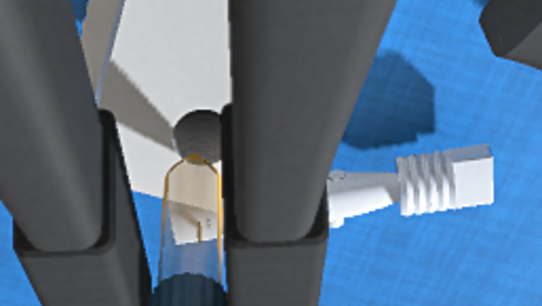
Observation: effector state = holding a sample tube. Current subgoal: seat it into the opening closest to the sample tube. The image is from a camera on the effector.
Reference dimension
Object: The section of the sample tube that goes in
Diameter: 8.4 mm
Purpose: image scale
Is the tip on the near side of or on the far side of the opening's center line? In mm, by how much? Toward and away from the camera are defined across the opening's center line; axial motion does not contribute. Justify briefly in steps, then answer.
Tip at (193, 159), opening at (203, 138)
Gap along the axis ≈ 0.8 mm
Pushed straight in, it lands at (193, 156)
Its miss has a component of 19.1 px to the far side
Scale that way ≈ 6.06 px/mm
Offset = 19.1 / 6.06 = 3.2 mm
Answer: Far side, 3.2 mm
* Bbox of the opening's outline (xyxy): [172, 109, 233, 165]
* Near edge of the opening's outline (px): (203, 109)
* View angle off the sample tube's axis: 28°
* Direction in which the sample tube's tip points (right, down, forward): [0.04, -0.65, 0.76]
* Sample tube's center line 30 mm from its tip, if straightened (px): (190, 271)
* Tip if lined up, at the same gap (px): (202, 140)
